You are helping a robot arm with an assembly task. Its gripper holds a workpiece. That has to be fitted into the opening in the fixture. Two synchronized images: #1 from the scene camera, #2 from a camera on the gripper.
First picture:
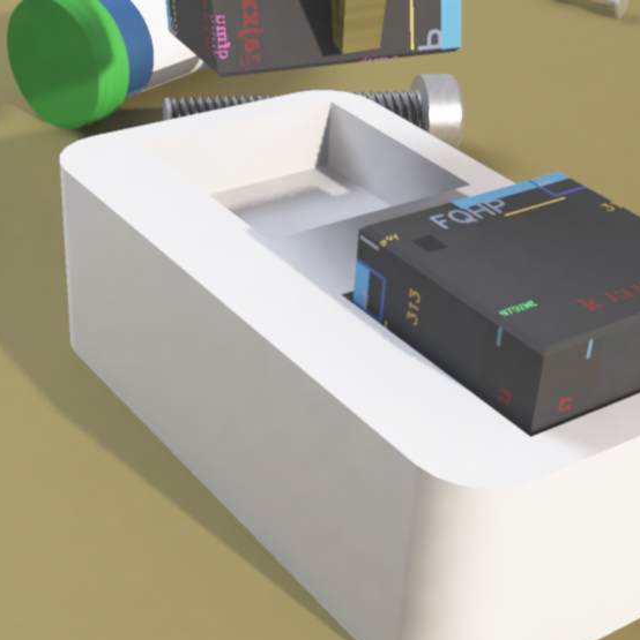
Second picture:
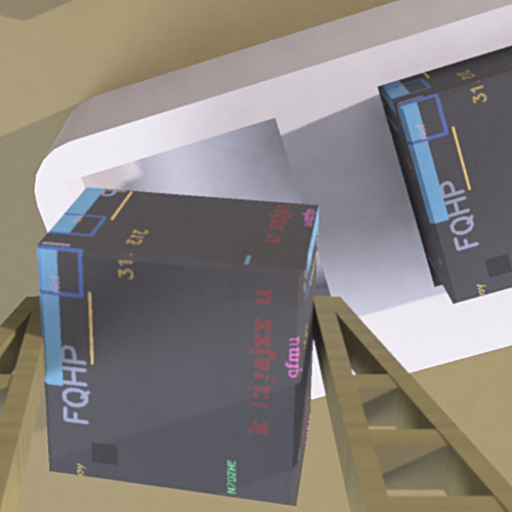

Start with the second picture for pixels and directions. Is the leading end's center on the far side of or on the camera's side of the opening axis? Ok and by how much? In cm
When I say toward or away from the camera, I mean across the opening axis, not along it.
Far side, 0.05 cm
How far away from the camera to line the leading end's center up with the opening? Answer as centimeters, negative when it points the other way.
-0.05
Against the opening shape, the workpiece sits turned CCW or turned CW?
CW
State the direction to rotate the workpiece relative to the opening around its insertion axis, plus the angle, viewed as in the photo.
counterclockwise, 18°
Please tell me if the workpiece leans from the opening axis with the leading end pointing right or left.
Right
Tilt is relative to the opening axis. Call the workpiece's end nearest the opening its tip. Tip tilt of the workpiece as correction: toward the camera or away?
As correction, the tip should be tilted 3° away from the camera.
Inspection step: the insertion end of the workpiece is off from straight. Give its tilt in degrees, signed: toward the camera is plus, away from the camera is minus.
3°
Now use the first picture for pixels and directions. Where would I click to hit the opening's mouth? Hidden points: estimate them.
(303, 163)
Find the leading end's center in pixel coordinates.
(306, 43)
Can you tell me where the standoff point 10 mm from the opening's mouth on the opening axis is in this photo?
(306, 108)
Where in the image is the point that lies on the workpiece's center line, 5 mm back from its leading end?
(304, 11)
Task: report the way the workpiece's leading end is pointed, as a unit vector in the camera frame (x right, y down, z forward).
[0.05, 0.90, 0.44]
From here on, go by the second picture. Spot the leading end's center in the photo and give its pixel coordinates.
(200, 300)
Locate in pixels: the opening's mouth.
(202, 249)
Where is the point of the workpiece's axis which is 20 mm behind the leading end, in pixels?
(173, 364)
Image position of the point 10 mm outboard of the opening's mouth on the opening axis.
(202, 270)
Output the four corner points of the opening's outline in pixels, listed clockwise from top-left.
(65, 181), (275, 117), (336, 314), (135, 371)
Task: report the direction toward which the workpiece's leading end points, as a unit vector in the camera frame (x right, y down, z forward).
[0.21, -0.29, 0.93]
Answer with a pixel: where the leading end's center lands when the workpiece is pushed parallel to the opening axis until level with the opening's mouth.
(202, 251)
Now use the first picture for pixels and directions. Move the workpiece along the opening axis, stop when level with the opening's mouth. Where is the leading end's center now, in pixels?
(300, 163)
